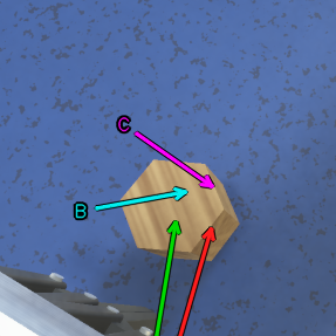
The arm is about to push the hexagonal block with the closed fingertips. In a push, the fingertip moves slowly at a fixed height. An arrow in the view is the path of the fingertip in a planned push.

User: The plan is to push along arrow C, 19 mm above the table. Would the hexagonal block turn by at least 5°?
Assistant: Yes
